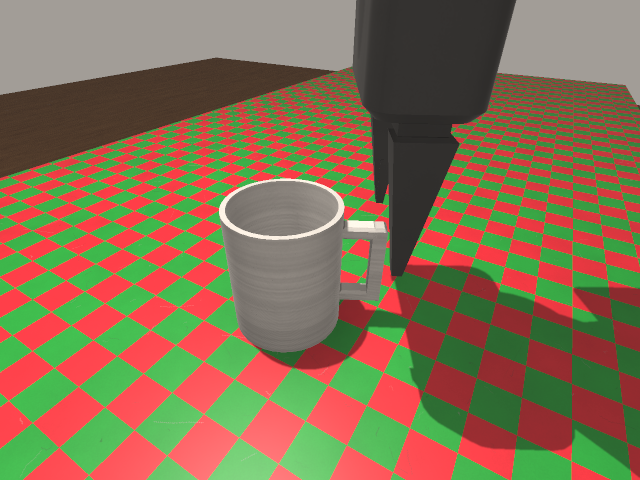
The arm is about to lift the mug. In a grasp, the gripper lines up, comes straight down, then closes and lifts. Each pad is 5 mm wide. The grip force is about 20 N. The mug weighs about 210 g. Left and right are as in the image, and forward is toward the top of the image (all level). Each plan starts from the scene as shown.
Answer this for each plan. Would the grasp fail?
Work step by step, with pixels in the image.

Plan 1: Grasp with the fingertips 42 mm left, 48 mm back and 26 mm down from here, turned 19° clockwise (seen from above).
Open fingertips: [293, 368] and [341, 275]
Their height above the table: 47 mm
Way in: a finger hits the mug at [341, 215].
Answer: Yes

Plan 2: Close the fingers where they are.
Open fingertips: [394, 269] and [379, 203]
Their height above the table: 73 mm
Way in: clear.
The fingers overlap it by 6 mm from their tips.
Width at the pads: 11 mm
Once gripped, the pads press on it head-on.
Weight: about 210 g
Center of mass: [294, 271], 59 mm horizontally from the middle of where it's gripped
The pads can hold that.
Answer: No

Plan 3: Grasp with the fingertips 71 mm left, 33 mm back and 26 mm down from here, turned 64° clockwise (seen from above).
Open fingertips: [208, 314] and [329, 280]
Their height above the table: 47 mm
Way in: a finger hits the mug at [333, 223].
Answer: Yes

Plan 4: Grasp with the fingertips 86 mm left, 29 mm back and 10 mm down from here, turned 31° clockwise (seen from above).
Open fingertips: [195, 311] and [284, 241]
Their height above the table: 63 mm
Way in: clear.
The fingers overlap it by 28 mm from their tips.
Width at the pads: 3 mm
Once gripped, the pads press on it head-on.
Weight: about 210 g
Center of mass: [294, 271], 40 mm horizontally from the middle of where it's gripped
The pads can hold that.
Answer: No

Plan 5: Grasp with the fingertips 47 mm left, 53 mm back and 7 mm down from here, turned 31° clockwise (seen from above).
Open fingertips: [265, 345] and [346, 260]
Their height above the table: 66 mm
Way in: clear.
Between the pads: nothing. They close 4 mm to the side of it.
Answer: Yes
